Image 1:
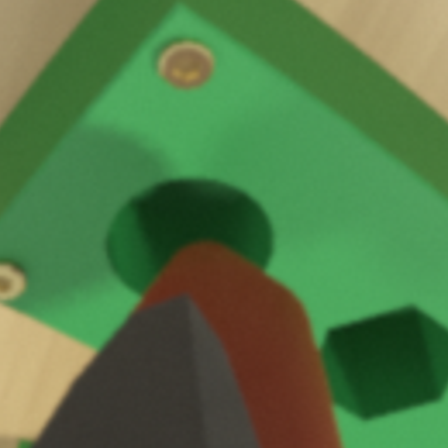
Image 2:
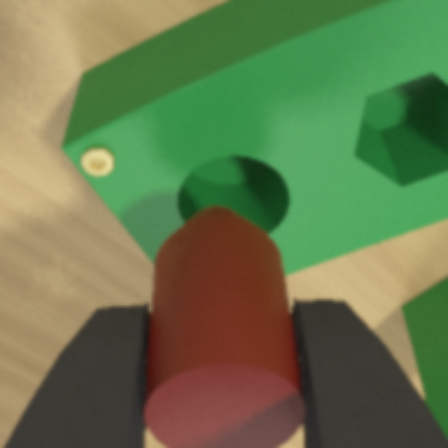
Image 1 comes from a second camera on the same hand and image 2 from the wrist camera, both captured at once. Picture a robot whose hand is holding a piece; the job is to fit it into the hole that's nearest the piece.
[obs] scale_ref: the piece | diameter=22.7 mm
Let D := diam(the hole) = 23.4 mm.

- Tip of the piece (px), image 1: (203, 270)
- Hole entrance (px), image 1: (190, 246)
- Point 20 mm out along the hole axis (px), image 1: (196, 347)
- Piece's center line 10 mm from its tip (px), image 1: (212, 322)
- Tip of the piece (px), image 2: (216, 224)
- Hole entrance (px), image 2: (233, 202)
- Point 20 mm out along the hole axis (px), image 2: (238, 268)
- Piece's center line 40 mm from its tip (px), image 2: (223, 386)
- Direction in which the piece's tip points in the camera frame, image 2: [0.03, -0.73, 0.68]
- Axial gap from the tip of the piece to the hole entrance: 11 mm
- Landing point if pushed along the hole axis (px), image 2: (214, 190)
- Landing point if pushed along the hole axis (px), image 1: (199, 218)

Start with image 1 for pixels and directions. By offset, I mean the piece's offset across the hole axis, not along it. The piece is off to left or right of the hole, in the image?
Right

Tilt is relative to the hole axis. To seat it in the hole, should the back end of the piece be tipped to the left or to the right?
left

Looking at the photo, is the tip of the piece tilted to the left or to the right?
To the left.

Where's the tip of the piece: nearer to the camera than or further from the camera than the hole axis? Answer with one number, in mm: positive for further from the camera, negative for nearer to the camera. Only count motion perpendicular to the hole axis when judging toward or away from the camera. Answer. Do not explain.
-5

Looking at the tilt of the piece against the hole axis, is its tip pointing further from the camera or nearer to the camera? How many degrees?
Further, 1.2°

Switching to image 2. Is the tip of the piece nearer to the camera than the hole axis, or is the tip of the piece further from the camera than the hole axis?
Nearer

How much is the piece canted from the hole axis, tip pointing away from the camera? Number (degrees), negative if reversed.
3.5

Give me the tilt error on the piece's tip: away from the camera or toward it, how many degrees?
Away from the camera, 3.5°
